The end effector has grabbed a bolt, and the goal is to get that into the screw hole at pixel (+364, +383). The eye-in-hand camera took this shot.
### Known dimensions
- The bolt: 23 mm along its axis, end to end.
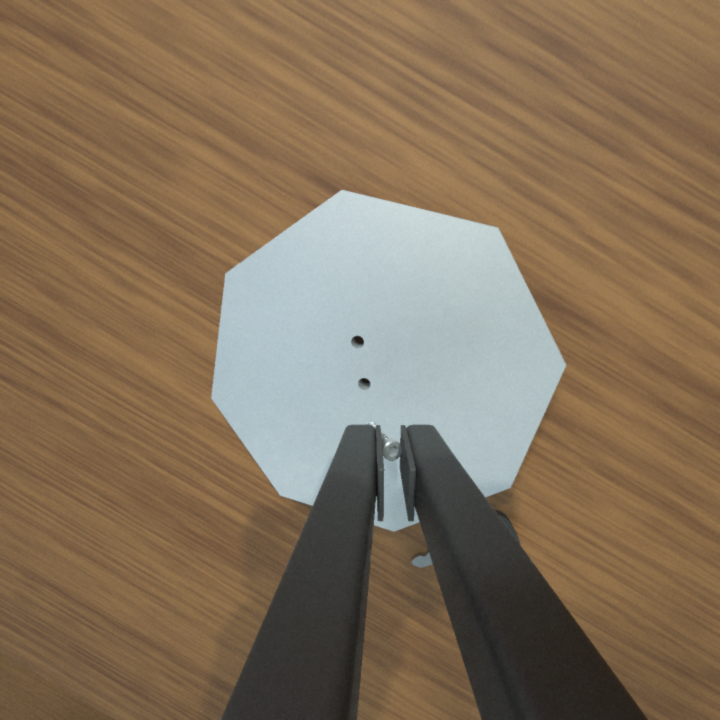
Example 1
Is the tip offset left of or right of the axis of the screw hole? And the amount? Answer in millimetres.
Right, 8 mm
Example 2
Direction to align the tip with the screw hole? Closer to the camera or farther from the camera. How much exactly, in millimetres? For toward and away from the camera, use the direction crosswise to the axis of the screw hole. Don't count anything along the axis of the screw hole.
Closer, 5 mm
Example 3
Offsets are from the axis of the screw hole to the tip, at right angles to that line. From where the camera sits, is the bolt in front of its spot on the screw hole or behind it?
behind
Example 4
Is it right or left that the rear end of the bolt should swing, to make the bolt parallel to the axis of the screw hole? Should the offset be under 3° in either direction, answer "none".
Left
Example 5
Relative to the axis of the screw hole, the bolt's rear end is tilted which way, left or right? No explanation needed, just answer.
Right
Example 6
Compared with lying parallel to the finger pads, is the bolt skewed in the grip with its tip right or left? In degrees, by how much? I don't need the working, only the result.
Left, 16°
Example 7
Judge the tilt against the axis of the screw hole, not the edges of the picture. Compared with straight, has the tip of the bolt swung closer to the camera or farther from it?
farther
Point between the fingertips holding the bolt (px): [390, 446]
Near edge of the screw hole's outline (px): [366, 378]
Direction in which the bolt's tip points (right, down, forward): [-0.26, -0.13, 0.96]
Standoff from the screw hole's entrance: 24 mm
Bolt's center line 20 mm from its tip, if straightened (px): [361, 456]
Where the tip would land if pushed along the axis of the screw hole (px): [377, 400]
